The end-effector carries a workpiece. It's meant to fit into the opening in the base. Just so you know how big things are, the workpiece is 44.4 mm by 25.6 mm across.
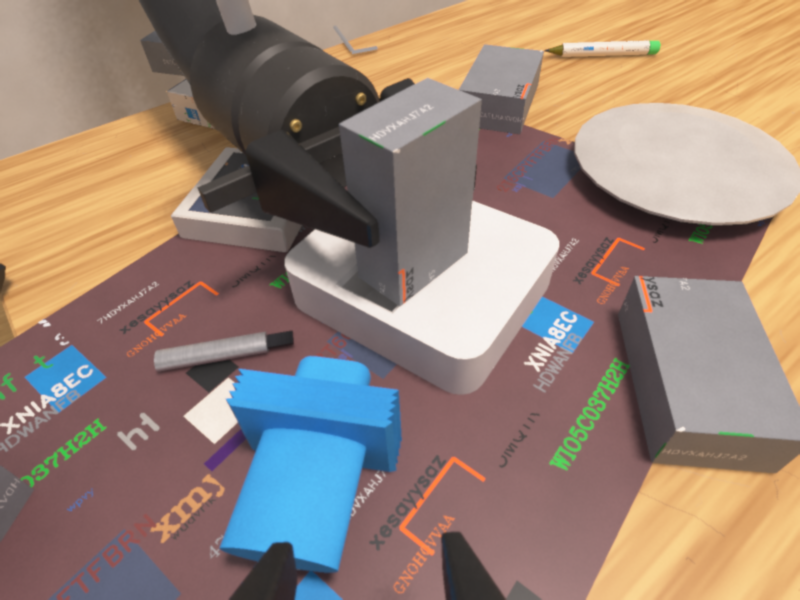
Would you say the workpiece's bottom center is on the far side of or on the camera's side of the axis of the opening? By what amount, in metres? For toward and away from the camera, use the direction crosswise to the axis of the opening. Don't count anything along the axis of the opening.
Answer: Camera's side, 0.0009 m
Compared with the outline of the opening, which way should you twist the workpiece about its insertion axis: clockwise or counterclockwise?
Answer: Twist it counterclockwise.
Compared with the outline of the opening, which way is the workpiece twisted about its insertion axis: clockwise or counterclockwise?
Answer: It's twisted clockwise.
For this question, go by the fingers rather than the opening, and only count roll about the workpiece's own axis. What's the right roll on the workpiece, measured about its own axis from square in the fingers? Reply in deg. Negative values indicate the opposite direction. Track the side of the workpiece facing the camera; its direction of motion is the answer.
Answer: 7
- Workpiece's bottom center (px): (414, 265)
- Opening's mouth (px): (396, 264)
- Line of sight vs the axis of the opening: 46°
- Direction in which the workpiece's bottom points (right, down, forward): [0.03, 0.67, 0.75]
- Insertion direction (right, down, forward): [0.03, 0.67, 0.75]
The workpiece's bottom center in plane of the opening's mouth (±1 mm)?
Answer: Yes
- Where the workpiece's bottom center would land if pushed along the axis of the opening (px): (414, 265)
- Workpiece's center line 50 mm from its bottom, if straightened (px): (412, 170)
